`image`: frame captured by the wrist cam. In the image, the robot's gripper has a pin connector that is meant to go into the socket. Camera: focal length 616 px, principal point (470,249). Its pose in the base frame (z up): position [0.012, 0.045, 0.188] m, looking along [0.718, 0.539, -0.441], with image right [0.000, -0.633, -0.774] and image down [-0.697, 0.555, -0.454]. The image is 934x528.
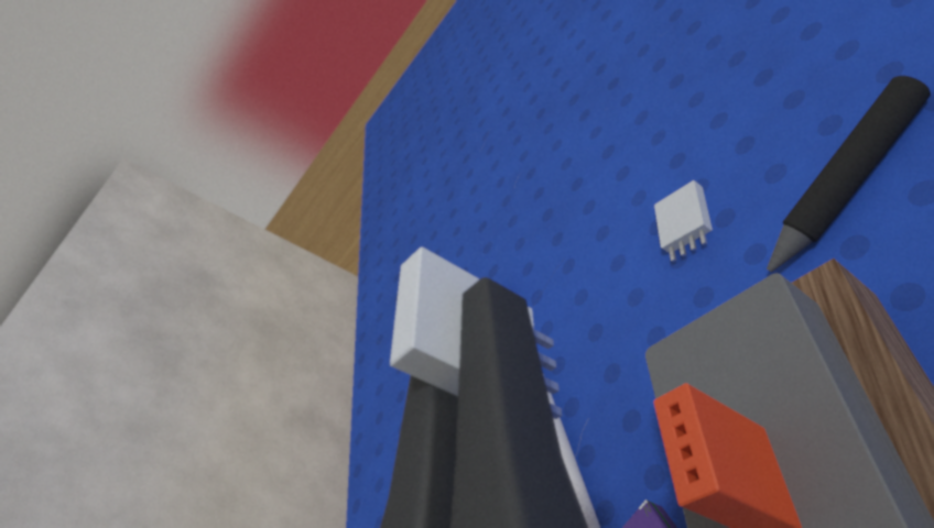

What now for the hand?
It's lined up and straight, so guide it straight in.

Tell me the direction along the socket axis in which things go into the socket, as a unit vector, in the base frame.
[0.00, 0.00, -1.00]

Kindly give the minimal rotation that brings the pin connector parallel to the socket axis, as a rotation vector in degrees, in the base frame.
[0, 0, 0]

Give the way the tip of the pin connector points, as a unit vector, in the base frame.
[0.00, 0.00, -1.00]

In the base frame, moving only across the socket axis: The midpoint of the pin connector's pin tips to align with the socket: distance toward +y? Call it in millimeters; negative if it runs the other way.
0
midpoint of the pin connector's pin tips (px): (554,377)
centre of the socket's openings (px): (682,441)
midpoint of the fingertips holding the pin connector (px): (470,312)
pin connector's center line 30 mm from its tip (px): (424,311)
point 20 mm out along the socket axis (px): (620,409)
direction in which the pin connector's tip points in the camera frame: [0.77, 0.45, 0.44]
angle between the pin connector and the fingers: 90 degrees
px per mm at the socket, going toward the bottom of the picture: 4.7
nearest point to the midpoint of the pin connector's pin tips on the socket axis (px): (554,375)
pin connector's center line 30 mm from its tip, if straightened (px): (424,311)
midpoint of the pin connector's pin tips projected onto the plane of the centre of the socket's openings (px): (682,442)
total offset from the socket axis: 0 mm
